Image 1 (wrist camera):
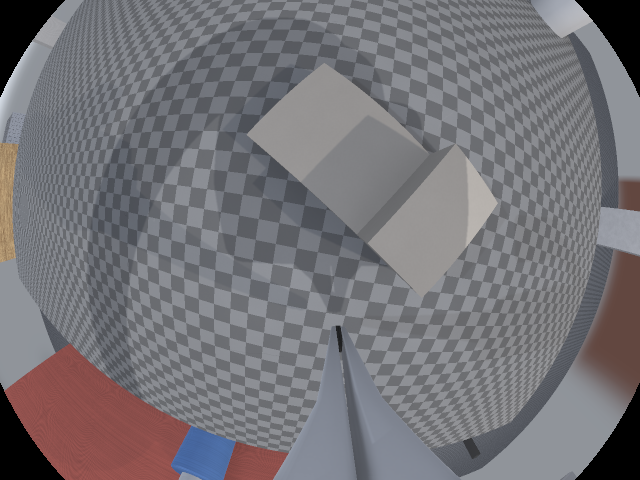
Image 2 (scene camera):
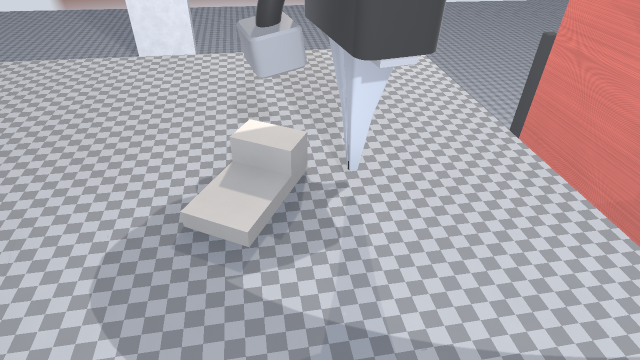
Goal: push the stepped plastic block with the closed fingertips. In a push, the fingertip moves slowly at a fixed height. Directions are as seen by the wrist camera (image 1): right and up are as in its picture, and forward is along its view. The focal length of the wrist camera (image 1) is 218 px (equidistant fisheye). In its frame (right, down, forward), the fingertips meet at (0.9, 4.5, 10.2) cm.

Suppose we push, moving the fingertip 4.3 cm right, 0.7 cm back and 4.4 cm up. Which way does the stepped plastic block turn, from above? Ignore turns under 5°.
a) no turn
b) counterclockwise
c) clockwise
b
